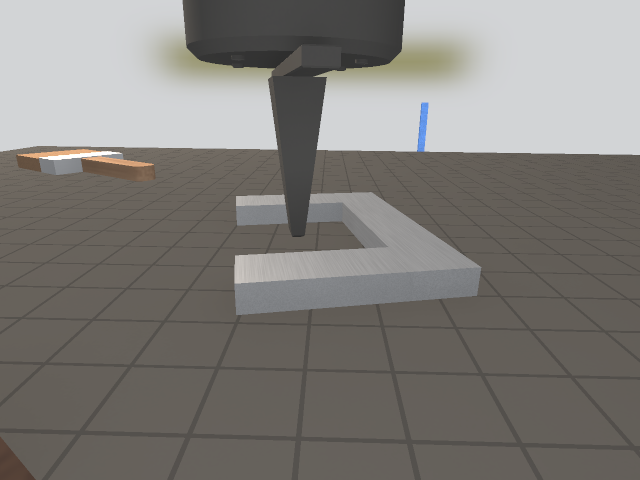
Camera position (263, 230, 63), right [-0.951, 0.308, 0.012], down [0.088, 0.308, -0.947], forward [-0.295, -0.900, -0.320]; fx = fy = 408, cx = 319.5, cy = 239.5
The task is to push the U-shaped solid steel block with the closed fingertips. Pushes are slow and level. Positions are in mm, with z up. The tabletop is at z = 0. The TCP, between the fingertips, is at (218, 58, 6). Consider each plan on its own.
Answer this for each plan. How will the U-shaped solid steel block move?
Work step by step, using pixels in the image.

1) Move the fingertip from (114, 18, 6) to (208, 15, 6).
Center of mass: (344, 232)
Path: (442, 200) to (294, 209)
Looking along the push, its line passes 46 mm right of the center of mass.
Pushing on the right turns it counterclockwise.
Answer: It slides, and turns counterclockwise by about 30° (seen from above).

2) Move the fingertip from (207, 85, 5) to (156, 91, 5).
Center of mass: (344, 232)
Path: (339, 252) to (456, 246)
Looking along the push, its line passes 25 mm right of the center of mass.
Pushing on the right turns it counterclockwise.
Answer: It slides, and turns counterclockwise by about 25° (seen from above).

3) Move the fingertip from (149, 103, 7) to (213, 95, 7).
Center of mass: (344, 232)
Path: (489, 250) to (333, 259)
Looking along the push, its line passes 35 mm left of the center of mass.
Pushing on the left turns it clockwise.
Answer: It slides, and turns clockwise by about 30° (seen from above).

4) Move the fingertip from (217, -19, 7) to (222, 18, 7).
Center of mass: (344, 232)
Path: (265, 195) to (270, 211)
Looking along the push, its line passes 32 mm right of the center of mass.
Pushing on the right turns it counterclockwise.
Answer: It slides, and turns counterclockwise by about 10° (seen from above).

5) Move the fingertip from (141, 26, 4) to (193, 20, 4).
Center of mass: (344, 232)
Path: (409, 208) to (321, 212)
Looking along the push, its line passes 41 mm right of the center of mass.
Pushing on the right turns it counterclockwise.
Answer: It slides, and turns counterclockwise by about 25° (seen from above).

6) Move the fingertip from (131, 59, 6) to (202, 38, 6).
Center of mass: (344, 232)
Path: (460, 219) to (315, 218)
Looking along the push, its line passes 21 mm right of the center of mass.
Pushing on the right turns it counterclockwise.
Answer: It slides, and turns counterclockwise by about 25° (seen from above).
